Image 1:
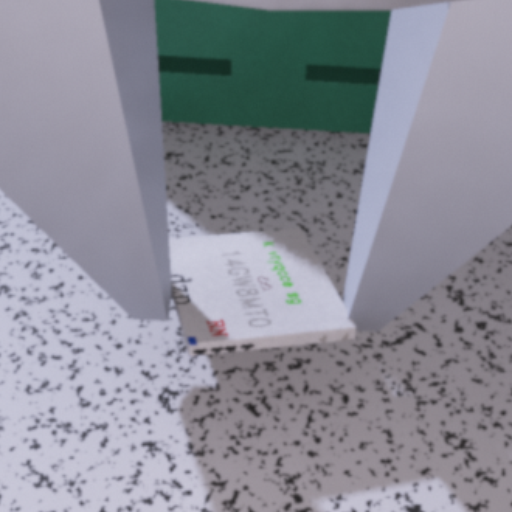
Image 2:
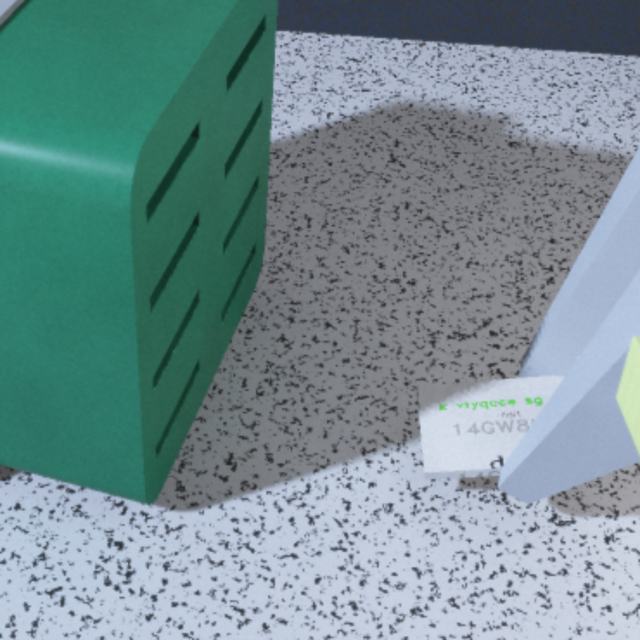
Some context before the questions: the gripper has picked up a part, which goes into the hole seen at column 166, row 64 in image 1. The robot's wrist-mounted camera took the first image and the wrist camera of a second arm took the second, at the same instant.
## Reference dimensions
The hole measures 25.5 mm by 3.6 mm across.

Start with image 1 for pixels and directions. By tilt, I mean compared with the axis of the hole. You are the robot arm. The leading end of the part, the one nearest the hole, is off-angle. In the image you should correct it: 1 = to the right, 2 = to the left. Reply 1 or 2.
1
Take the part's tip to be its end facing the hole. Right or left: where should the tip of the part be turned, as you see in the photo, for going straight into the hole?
right
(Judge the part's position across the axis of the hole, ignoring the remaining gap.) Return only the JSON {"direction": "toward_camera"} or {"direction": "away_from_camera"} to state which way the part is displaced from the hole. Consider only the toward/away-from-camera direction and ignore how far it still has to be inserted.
{"direction": "away_from_camera"}
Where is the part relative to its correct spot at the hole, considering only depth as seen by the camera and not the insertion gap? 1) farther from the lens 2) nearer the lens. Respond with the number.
1
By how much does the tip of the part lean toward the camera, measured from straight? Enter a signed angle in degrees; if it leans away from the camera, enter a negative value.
-13°
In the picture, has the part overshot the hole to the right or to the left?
It has overshot to the right.
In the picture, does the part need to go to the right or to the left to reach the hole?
It needs to go to the left.
